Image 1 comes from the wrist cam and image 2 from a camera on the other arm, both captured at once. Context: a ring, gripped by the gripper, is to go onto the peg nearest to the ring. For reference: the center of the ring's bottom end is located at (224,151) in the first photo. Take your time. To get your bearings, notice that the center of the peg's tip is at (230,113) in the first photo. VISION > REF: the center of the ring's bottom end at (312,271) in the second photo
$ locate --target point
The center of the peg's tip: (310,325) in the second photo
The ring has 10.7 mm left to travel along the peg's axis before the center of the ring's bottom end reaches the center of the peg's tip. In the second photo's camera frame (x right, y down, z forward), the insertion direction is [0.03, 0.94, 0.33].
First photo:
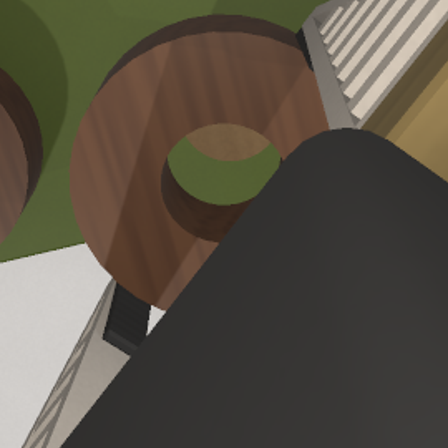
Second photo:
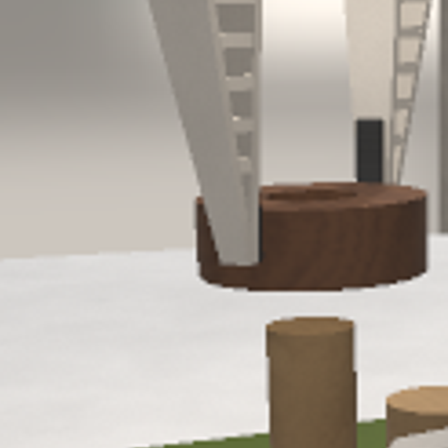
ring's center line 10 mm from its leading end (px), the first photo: (224,171)
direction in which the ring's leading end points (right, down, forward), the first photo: [0.00, -0.28, 0.96]
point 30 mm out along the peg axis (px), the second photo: (305,181)
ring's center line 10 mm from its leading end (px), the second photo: (311,224)
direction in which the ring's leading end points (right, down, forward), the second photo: [0.03, 0.94, 0.33]
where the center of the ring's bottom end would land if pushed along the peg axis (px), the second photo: (314,321)
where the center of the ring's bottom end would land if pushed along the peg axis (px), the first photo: (223,133)

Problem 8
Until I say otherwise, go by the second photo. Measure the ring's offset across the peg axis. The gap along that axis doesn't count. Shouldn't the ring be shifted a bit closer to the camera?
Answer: Yes

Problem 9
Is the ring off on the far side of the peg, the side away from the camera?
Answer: Yes
